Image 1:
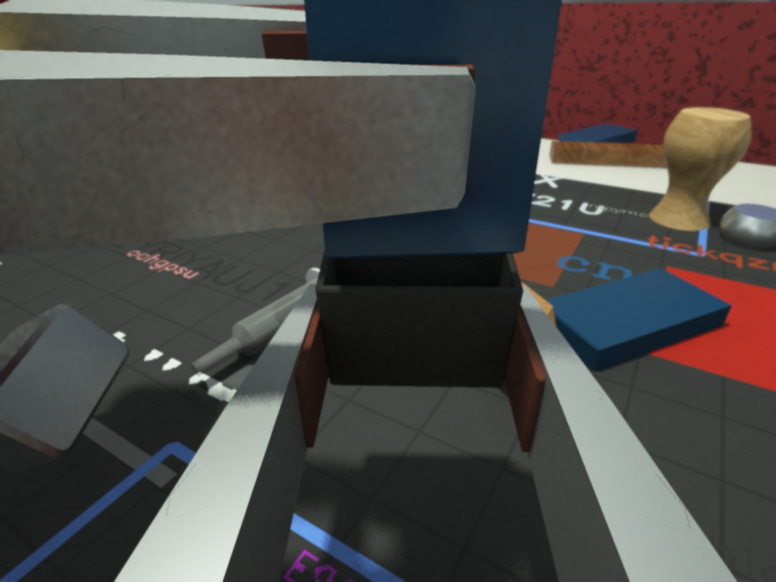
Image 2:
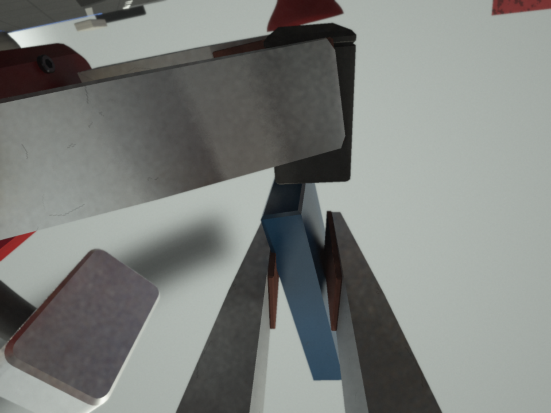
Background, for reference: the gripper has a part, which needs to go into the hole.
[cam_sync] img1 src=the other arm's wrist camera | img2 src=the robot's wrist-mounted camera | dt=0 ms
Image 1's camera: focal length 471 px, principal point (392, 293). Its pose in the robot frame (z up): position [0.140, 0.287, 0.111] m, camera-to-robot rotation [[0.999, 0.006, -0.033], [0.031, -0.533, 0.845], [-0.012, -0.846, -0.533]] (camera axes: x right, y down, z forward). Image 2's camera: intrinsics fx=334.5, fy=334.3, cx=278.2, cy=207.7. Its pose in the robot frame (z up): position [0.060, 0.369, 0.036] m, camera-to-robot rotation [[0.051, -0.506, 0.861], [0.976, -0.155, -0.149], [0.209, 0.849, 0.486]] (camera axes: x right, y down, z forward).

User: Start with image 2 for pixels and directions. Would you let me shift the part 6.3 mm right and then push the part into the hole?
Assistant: No. Tilt the part's tail end 10 degrees left, pivoting on its tip. Turn it 5 degrees clockwise, as seen from its tail end. Then make that move, and guide it straight in.

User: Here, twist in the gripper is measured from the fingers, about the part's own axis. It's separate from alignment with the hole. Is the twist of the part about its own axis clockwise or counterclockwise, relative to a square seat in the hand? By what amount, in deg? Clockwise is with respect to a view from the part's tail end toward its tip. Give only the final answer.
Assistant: 5 degrees counterclockwise
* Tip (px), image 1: (422, 245)
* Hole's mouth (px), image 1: (418, 265)
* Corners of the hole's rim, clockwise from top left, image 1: (331, 245), (504, 247), (515, 287), (323, 285)
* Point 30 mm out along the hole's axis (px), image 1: (422, 107)
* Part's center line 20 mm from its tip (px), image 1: (426, 122)
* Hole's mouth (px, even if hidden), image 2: (309, 150)
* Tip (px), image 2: (287, 182)
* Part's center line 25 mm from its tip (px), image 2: (306, 253)
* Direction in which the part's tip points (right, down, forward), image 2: [-0.24, -0.84, -0.49]
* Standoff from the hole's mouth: 9.0 mm
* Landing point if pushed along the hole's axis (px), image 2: (285, 151)
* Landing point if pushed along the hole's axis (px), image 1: (421, 286)

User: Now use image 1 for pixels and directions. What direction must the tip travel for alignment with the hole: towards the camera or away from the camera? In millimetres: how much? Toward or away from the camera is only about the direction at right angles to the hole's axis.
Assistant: 6.2 mm away

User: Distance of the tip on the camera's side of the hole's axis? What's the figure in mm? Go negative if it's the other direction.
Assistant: 6.2

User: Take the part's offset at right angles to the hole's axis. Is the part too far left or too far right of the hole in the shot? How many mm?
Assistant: Right, 0.6 mm
